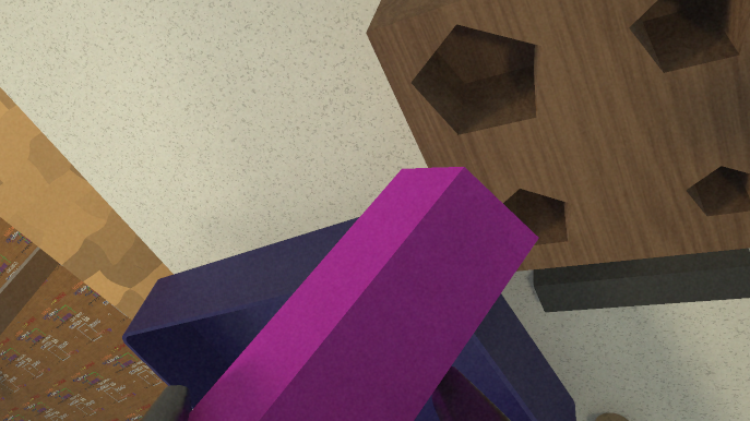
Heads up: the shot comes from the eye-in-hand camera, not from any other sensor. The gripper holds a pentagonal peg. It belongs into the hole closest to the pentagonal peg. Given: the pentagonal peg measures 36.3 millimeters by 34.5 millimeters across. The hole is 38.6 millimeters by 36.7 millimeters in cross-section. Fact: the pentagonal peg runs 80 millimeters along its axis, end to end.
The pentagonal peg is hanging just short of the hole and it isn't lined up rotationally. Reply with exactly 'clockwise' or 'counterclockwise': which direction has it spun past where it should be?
clockwise
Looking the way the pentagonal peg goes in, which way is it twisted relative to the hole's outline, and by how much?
Clockwise, 22°
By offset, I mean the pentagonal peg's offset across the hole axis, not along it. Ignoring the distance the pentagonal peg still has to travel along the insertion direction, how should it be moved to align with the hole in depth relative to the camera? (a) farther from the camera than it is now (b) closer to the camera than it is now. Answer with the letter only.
b
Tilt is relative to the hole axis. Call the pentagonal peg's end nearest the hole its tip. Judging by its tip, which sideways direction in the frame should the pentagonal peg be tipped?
Left
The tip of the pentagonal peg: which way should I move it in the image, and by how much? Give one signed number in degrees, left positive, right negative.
27°
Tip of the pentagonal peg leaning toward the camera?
Yes
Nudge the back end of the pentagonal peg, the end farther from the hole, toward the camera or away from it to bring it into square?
Toward the camera
